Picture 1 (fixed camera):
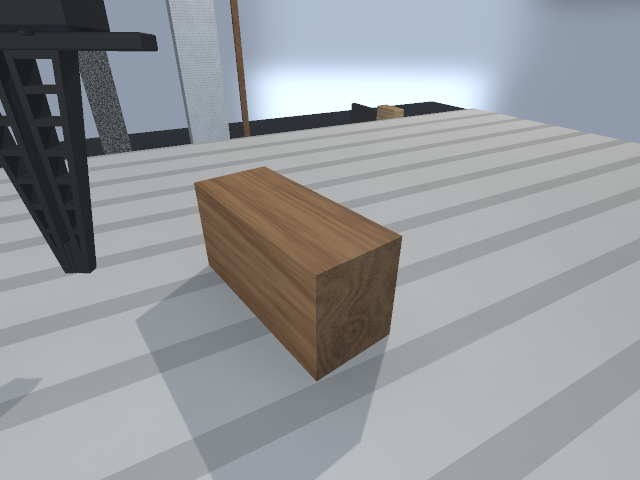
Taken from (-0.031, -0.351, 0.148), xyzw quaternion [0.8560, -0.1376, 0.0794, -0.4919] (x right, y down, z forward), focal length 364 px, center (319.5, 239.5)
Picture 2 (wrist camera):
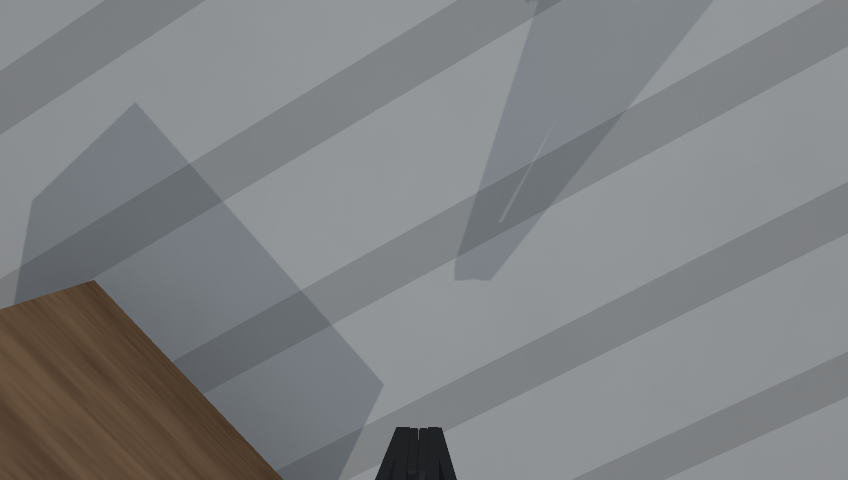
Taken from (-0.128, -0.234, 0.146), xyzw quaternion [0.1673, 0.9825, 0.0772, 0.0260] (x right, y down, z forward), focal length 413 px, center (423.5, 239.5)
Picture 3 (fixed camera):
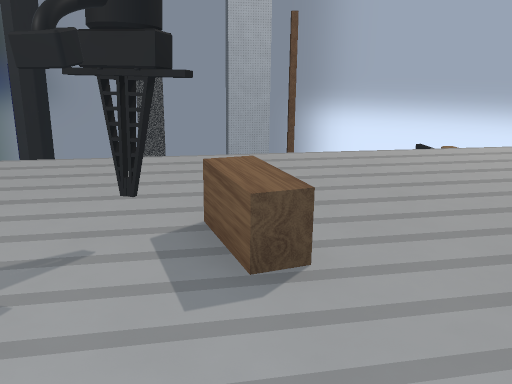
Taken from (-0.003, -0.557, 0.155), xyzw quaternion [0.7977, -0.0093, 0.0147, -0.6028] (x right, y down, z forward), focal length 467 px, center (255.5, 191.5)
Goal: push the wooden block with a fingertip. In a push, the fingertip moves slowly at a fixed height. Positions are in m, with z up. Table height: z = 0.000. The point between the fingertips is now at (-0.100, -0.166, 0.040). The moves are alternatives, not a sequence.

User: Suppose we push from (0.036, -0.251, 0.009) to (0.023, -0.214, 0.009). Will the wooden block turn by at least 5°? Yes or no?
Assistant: No

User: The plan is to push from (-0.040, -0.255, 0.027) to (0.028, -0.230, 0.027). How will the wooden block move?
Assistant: It slides, and turns counterclockwise by about 20° (seen from above).

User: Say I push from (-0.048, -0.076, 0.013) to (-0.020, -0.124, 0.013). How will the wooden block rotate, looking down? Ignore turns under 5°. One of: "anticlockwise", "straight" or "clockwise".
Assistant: straight

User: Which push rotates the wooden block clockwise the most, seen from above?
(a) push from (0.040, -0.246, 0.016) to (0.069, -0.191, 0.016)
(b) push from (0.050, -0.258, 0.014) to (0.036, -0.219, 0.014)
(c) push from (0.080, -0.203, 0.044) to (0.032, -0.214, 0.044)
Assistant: (c)

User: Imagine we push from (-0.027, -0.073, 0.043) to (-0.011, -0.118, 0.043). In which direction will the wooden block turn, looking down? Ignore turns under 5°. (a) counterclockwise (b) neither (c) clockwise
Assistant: b

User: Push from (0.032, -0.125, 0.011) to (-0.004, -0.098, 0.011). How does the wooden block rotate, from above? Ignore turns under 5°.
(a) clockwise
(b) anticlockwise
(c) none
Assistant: b
